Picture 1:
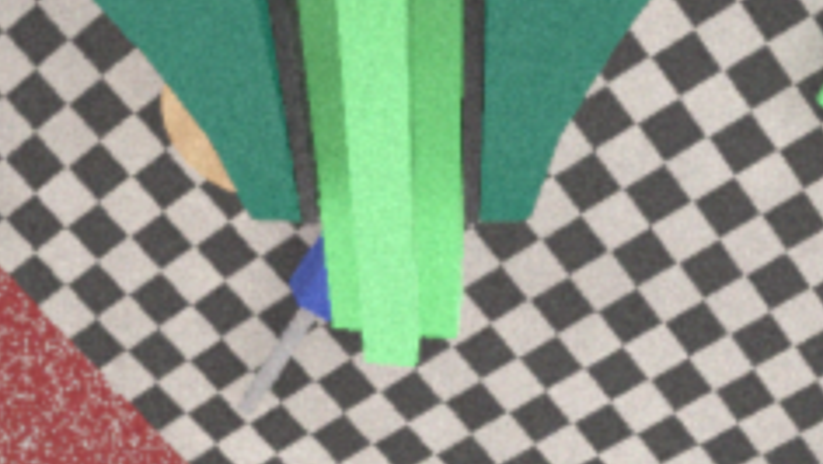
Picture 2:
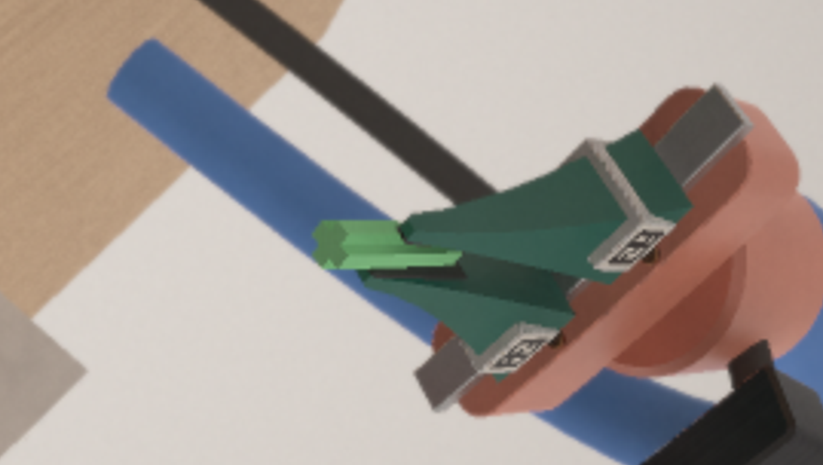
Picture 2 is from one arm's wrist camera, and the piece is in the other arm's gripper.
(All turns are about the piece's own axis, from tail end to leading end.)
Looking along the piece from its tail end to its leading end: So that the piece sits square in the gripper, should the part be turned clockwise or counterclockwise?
Counterclockwise
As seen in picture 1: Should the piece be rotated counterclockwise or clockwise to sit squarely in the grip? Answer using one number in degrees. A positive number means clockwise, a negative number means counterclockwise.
-6.0
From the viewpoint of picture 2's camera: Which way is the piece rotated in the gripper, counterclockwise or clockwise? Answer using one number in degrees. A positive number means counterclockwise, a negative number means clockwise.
+6.0
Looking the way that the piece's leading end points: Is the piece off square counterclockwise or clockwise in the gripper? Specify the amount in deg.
Clockwise, 6.0 degrees
